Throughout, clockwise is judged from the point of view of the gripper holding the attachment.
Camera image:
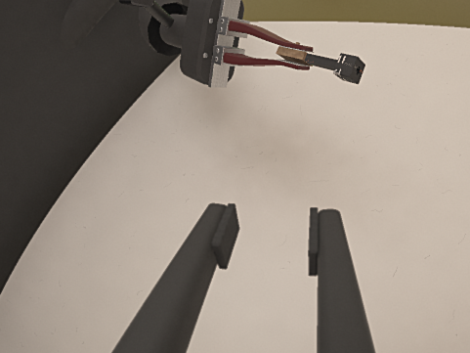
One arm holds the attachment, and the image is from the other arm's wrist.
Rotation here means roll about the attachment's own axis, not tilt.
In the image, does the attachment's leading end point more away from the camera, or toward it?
toward
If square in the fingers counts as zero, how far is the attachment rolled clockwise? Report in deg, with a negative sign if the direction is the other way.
-19
